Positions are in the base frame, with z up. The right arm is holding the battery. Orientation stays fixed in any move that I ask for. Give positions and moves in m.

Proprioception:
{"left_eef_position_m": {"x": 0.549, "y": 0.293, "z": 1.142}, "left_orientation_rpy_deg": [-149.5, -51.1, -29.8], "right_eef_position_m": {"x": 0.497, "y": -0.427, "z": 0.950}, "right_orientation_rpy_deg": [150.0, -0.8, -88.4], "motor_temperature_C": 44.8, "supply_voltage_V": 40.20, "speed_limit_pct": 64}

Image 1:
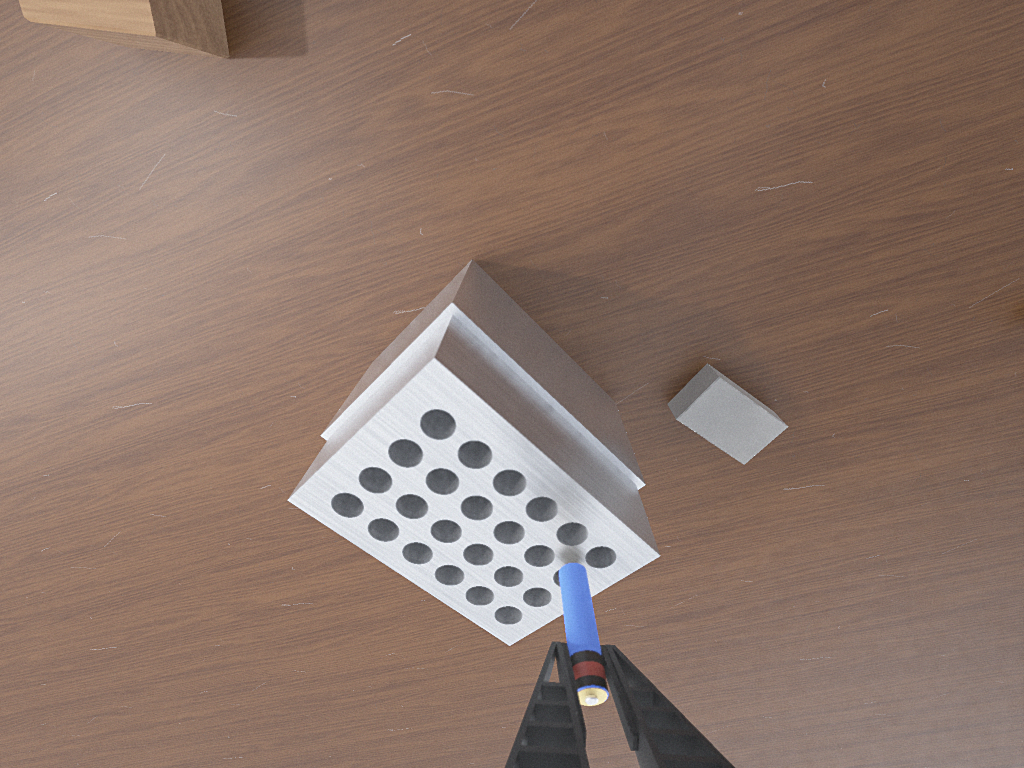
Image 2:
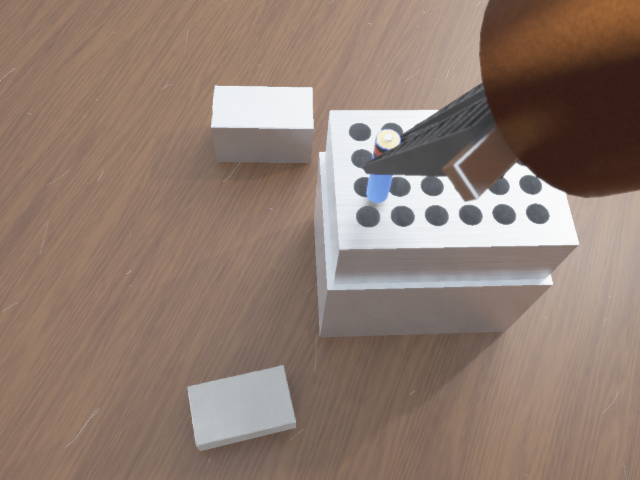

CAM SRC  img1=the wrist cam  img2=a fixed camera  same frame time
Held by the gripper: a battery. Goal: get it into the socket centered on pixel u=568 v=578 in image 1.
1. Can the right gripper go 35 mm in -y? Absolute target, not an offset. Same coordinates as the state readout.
{"x": 0.497, "y": -0.462, "z": 0.950}
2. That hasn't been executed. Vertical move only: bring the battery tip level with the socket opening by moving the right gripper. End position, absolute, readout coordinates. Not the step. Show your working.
Now at {"x": 0.497, "y": -0.427, "z": 0.950}
Move by {"x": 0.000, "y": 0.000, "z": -0.003}
x: 0.497 + 0.000 = 0.497
y: -0.427 + 0.000 = -0.427
z: 0.950 - 0.003 = 0.947
=> {"x": 0.497, "y": -0.427, "z": 0.947}
